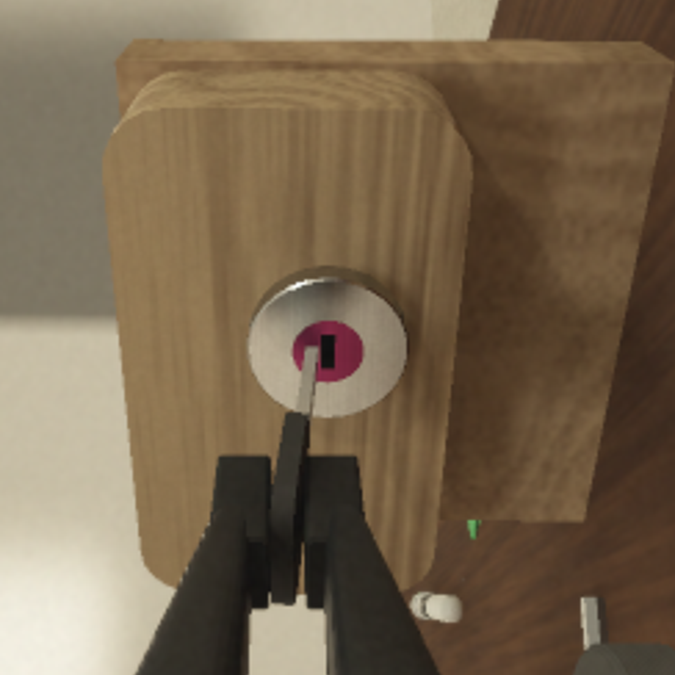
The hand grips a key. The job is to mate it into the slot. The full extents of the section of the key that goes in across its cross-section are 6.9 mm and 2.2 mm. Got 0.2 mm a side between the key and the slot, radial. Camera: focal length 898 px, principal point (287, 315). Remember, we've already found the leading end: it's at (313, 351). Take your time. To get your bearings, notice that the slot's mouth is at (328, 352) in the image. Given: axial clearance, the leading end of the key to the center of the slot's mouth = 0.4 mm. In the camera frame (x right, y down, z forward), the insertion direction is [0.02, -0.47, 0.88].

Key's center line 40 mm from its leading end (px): (287, 526)
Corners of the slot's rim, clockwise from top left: (321, 334), (335, 334), (334, 369), (320, 369)
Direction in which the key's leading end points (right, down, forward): [0.11, -0.60, 0.80]
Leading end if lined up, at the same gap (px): (328, 353)
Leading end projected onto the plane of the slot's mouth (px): (313, 350)
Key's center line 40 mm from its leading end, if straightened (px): (314, 497)
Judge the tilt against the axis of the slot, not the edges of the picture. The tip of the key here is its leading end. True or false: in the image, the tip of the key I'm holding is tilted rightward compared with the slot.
True
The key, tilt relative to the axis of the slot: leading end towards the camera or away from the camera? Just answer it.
Towards
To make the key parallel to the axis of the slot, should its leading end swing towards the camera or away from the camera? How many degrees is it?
Away, 8°
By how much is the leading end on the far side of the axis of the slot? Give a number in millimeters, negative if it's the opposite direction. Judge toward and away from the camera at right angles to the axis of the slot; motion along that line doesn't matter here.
-0.3
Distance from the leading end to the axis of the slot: 2.7 mm
